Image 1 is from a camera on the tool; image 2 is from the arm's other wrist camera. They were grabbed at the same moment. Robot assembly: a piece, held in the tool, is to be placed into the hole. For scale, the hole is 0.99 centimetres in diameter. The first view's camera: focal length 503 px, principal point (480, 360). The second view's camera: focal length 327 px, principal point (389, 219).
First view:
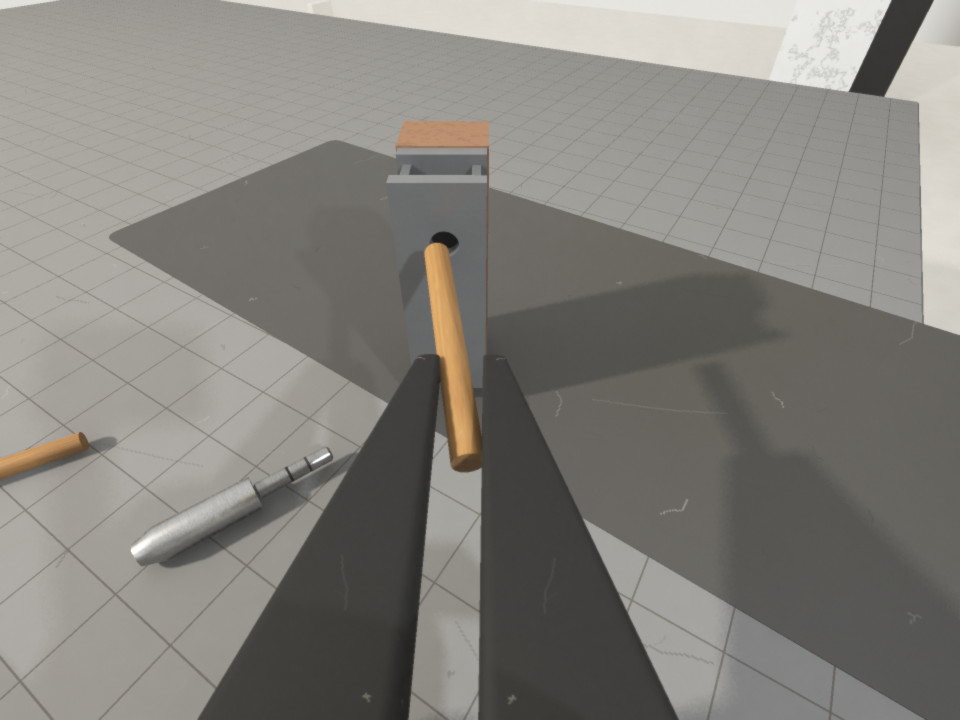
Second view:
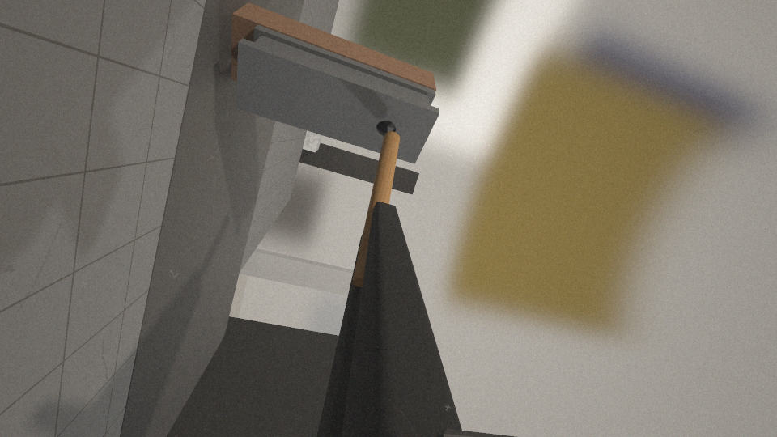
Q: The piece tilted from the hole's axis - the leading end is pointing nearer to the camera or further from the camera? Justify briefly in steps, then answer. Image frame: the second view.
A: If it were straight, the piece would be seen about 30° from end-on
It's seen about 38° from end-on
Its back end leans 38 - 30 = 8° further from the camera, so its leading end points nearer to the camera
Answer: Nearer
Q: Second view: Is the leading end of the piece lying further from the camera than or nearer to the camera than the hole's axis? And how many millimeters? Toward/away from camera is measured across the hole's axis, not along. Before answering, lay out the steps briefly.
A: The second view: leading end at (391, 138), hole at (385, 129)
The first view: leading end at (436, 253), hole at (444, 244)
Let g be the gap along the axis, d the offset away from the second view's camera, and s the offset to the right in the second view
s ≈ 3.1 mm
In the second view it looks 3.8 mm out along the axis: 0.48 g + 0.88 d - 0.02 s = 3.8
In the first view it looks 3.0 mm out along the axis: 0.53 g - 0.38 d - 0.76 s = 3.0
Solving: g = 9.5 mm, d = -0.8 mm
Answer: Nearer, 0.8 mm
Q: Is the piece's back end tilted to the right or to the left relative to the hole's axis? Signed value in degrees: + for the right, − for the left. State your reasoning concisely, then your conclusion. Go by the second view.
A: Leading end at (391, 138)
30 mm back along its center line: (383, 183)
If it were straight, that would be at (391, 176)
The difference has a component of 7.6 px to the left
At about 2.41 px/mm, that's 7.6 / 2.41 = 3.2 mm
Its back end leans asin(3.2 / 30) = 6° that way, so its leading end points to the right
Answer: -6
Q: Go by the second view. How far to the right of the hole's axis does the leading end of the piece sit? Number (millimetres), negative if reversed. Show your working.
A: Leading end at (391, 138), hole at (385, 129)
Gap along the axis ≈ 9.5 mm
Pushed straight in, it lands at (392, 128)
Its miss has a component of 6.1 px to the right
Scale that way ≈ 2.01 px/mm
Offset = 6.1 / 2.01 = 3.0 mm
Answer: 3.0
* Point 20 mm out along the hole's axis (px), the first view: (440, 279)
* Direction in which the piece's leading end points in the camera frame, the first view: [-0.15, -0.73, 0.67]
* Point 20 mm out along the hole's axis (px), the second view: (384, 151)
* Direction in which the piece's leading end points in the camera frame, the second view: [0.12, -0.78, 0.61]
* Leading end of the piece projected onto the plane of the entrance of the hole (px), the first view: (438, 237)
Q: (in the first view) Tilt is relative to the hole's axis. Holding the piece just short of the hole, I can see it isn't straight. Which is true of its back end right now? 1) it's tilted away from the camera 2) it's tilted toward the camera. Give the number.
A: 1
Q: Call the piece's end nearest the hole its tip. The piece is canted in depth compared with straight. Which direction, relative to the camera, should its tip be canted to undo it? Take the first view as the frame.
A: Away from the camera
